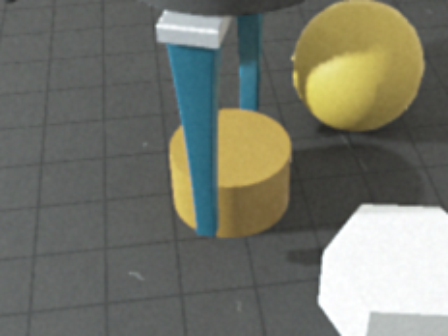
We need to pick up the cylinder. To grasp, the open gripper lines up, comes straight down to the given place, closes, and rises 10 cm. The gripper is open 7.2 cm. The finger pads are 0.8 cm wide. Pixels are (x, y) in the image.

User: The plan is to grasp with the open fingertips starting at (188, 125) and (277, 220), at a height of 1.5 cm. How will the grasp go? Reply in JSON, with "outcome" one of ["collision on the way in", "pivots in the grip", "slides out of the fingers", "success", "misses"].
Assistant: {"outcome": "success"}
